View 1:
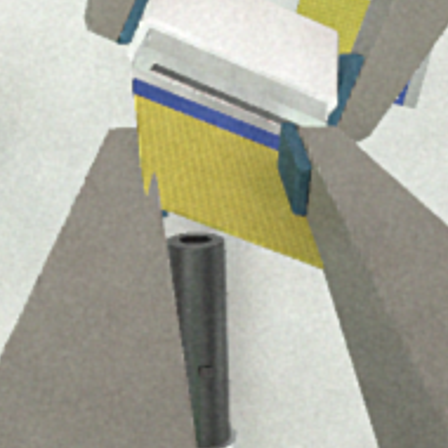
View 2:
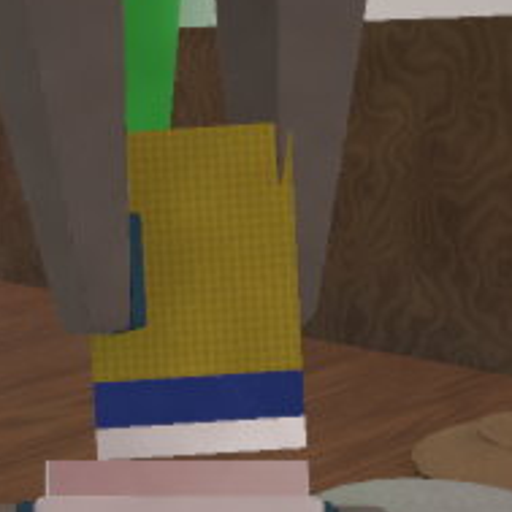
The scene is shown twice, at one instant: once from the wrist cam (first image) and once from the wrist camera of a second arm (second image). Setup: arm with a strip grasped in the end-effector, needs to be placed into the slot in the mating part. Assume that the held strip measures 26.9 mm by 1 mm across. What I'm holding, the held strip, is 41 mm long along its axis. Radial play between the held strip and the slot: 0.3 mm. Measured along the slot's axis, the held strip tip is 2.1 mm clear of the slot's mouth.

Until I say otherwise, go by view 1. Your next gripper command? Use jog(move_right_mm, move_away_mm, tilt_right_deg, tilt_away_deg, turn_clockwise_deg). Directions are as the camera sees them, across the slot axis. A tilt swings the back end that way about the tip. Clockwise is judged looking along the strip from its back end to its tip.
jog(3.5, 1.2, -10, 17, -1)
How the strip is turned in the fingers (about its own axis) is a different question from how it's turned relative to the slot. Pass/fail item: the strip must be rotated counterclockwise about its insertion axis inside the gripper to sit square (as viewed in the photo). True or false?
True
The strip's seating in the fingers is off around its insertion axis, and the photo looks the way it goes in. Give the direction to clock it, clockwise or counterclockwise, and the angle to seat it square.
counterclockwise, 24°
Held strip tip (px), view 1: (206, 99)
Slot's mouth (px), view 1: (228, 99)
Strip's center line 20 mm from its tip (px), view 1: (220, 158)
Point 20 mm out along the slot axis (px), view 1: (216, 186)
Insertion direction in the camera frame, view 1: [0.18, -0.69, 0.71]
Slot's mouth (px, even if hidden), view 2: (173, 469)
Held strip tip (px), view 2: (201, 453)
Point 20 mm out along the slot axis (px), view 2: (168, 327)
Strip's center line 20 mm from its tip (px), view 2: (193, 298)
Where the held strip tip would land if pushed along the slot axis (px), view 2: (202, 469)
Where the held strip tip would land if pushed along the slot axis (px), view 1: (208, 91)
